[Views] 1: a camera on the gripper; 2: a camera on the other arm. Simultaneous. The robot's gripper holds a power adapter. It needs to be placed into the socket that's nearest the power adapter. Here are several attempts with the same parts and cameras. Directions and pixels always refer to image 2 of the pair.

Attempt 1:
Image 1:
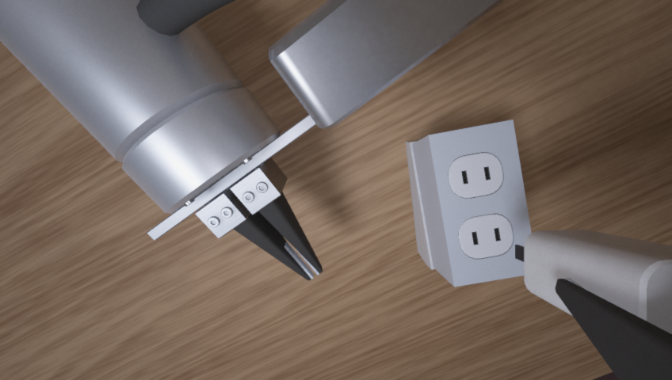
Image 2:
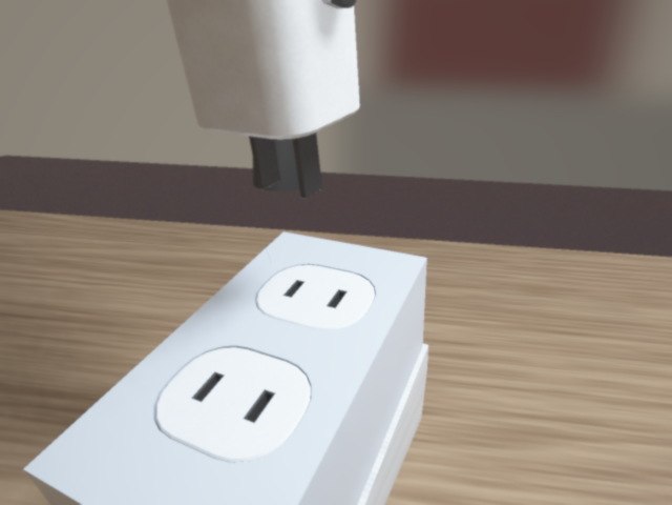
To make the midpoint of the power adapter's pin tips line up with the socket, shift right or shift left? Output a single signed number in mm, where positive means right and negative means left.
3

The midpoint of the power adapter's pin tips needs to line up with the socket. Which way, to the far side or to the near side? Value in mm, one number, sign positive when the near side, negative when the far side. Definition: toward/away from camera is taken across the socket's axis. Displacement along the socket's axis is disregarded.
4

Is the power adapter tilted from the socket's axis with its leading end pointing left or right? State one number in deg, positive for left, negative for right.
-1

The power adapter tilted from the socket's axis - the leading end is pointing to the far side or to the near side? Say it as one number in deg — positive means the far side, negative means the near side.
-1
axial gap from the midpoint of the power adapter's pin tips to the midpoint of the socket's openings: 28 mm

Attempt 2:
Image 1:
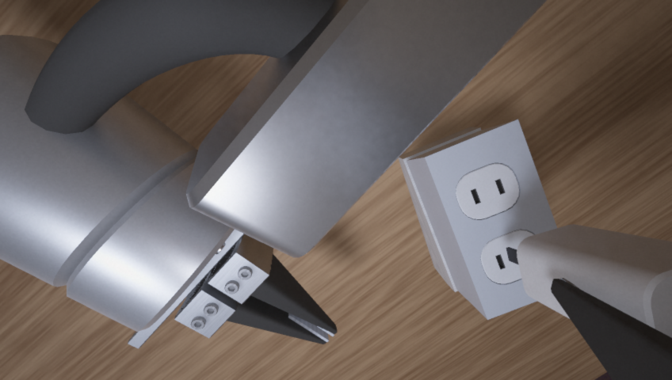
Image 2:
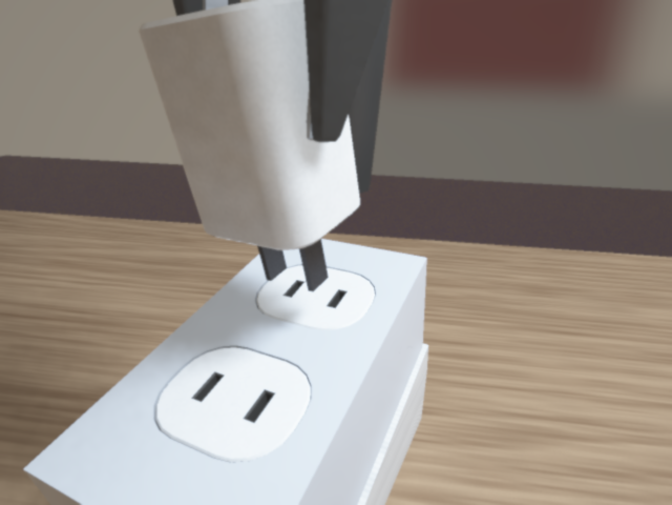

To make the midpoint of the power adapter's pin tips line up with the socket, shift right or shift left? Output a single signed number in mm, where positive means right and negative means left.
4

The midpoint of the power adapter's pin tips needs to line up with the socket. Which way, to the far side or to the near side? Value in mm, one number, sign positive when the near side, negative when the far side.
-6

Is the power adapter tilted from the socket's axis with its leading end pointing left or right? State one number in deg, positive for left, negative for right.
-4

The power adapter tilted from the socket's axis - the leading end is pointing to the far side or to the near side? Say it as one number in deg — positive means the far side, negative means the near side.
-3
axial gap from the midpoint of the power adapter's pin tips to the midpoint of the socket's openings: 9 mm

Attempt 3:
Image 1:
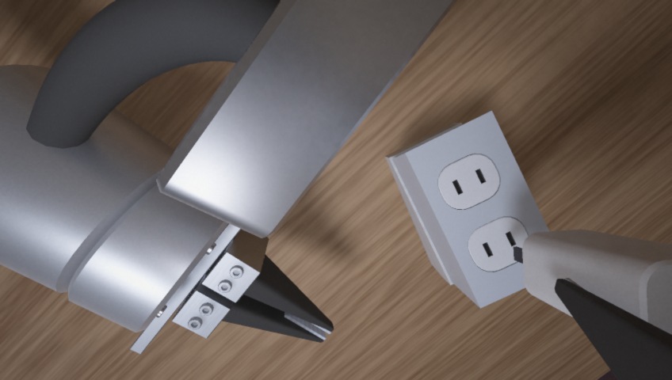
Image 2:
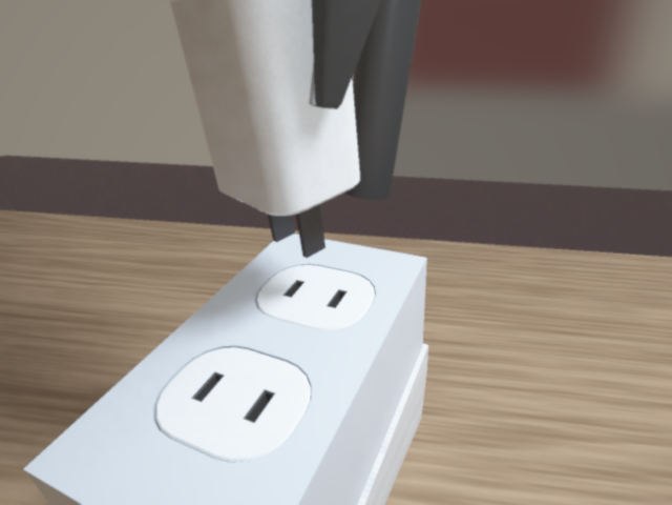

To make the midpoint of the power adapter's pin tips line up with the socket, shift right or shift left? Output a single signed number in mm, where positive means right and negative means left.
3

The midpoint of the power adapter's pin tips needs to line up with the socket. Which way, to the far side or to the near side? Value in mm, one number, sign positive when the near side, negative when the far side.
6

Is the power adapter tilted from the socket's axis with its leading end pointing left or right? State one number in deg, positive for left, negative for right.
-2

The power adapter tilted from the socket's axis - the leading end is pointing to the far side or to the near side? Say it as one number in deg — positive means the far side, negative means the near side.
-1
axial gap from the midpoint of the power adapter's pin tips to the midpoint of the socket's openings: 12 mm

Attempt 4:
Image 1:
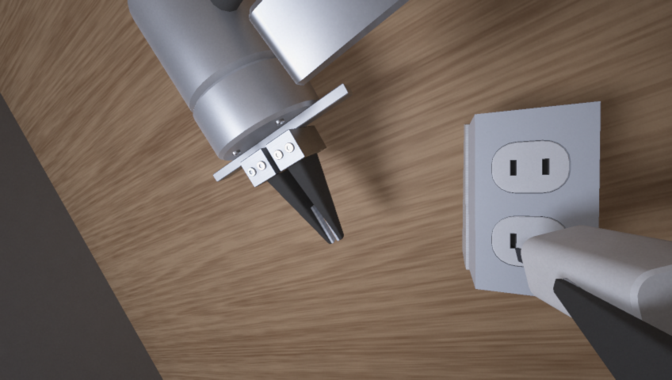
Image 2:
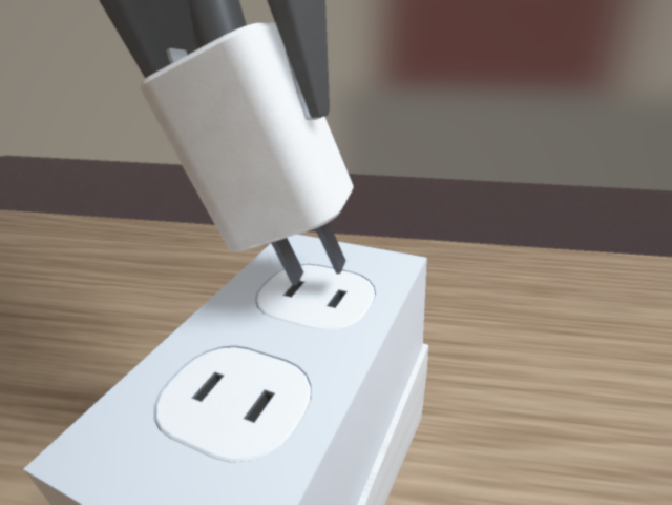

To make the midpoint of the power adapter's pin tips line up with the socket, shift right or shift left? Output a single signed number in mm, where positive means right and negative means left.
-2

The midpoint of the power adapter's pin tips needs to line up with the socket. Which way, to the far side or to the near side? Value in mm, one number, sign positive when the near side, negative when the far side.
3

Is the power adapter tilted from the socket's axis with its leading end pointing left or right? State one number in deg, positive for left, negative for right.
-18

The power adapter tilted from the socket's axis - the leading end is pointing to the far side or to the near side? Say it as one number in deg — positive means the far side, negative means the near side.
-11
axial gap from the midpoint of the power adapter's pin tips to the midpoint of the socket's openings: 4 mm

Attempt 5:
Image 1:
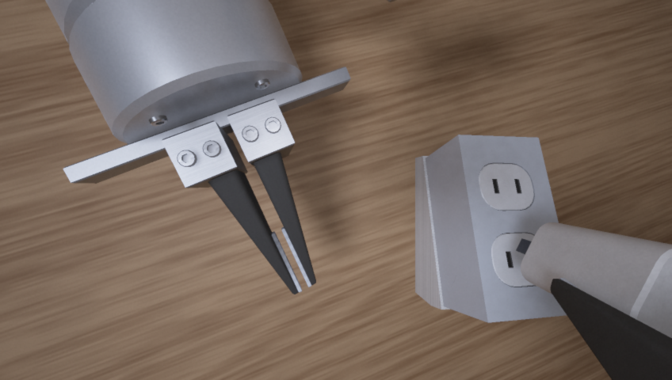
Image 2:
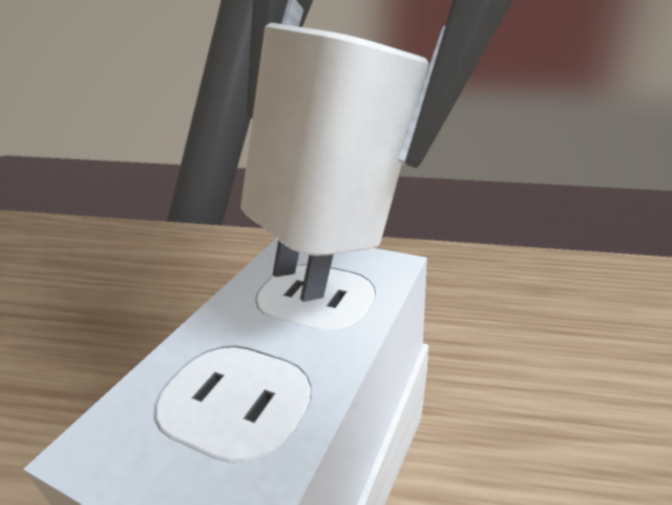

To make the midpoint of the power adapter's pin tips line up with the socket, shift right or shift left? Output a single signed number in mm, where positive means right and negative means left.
4

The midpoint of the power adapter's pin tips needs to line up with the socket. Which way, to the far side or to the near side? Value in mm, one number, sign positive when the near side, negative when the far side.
-2

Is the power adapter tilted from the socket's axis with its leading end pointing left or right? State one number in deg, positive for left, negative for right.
17

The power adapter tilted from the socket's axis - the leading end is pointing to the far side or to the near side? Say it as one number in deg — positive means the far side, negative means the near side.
-7
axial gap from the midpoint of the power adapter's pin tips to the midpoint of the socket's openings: 4 mm

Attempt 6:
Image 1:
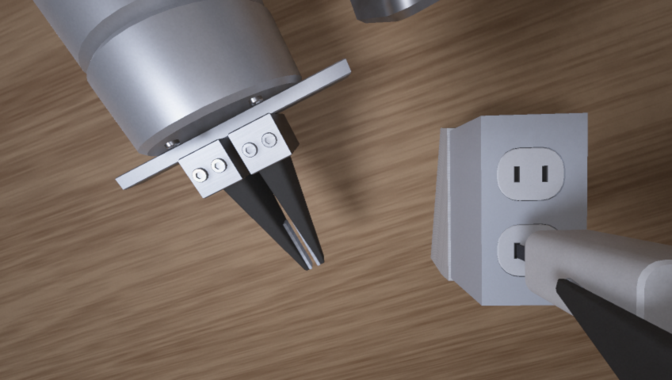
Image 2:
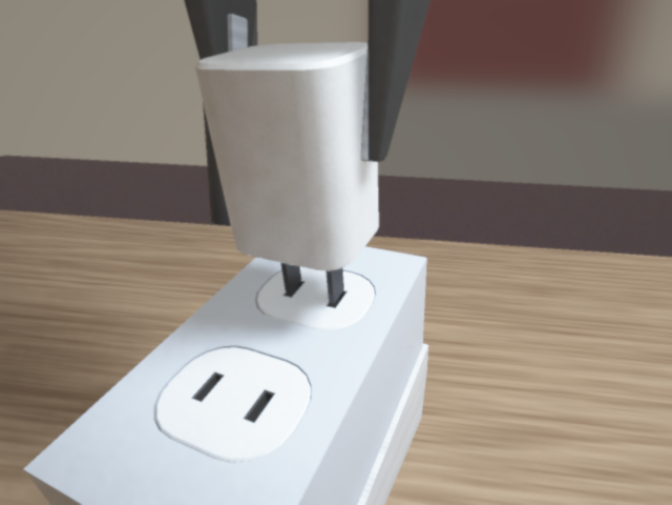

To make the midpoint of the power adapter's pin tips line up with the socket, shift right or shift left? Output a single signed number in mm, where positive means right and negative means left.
0

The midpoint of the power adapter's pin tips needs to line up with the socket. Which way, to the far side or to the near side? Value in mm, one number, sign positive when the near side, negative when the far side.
0

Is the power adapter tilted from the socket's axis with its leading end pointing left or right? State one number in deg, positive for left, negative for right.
0

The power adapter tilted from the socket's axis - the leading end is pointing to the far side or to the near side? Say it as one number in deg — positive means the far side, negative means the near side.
0
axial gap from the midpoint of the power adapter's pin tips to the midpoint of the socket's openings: 1 mm
